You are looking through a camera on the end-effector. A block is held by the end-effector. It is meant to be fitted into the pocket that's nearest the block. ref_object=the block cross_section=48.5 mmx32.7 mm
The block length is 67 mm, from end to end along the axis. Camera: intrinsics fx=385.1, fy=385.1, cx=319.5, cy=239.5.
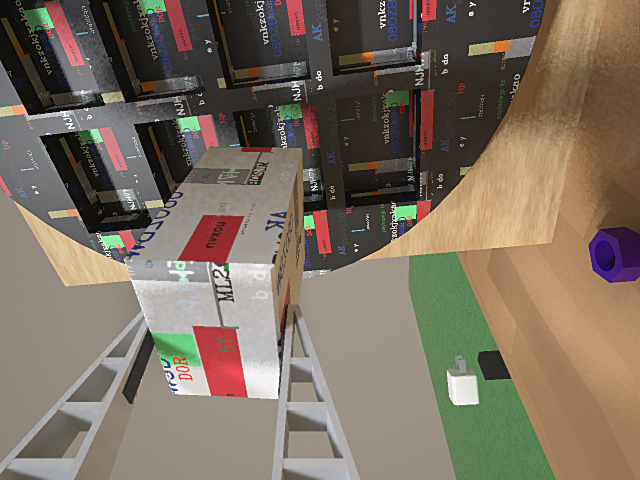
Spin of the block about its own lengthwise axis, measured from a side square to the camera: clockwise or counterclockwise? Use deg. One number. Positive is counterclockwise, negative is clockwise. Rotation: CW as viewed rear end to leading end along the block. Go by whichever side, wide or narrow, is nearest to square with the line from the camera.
+21

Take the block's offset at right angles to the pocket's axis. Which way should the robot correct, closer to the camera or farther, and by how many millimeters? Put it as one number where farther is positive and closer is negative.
-6.2 mm

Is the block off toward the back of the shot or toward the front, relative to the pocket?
Toward the back

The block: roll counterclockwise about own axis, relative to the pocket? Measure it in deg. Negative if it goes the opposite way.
-7

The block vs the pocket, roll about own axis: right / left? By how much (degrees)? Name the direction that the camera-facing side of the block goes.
7° right

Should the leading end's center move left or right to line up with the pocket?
right

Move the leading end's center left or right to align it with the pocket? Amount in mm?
3.4 mm right

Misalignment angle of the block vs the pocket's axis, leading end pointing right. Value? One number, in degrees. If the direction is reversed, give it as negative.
+1

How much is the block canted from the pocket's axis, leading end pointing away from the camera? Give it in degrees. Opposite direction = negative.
-3

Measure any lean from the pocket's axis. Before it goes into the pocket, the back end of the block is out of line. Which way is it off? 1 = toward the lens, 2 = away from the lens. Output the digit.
2

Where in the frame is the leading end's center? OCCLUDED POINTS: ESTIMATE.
(262, 205)

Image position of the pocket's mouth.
(283, 164)

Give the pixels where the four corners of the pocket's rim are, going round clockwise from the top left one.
(232, 111), (314, 101), (328, 209), (257, 216)

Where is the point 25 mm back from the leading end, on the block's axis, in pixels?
(249, 242)

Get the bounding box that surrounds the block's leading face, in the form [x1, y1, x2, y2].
[213, 147, 303, 255]

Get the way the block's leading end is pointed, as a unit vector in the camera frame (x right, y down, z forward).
[0.05, -0.57, 0.82]

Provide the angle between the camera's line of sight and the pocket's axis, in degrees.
22

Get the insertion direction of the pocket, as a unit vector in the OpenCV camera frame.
[0.02, -0.53, 0.85]

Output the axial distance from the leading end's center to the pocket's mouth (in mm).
32.6

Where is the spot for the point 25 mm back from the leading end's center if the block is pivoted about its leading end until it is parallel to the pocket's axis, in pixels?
(251, 239)

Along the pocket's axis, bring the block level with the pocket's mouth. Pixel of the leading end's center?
(272, 173)
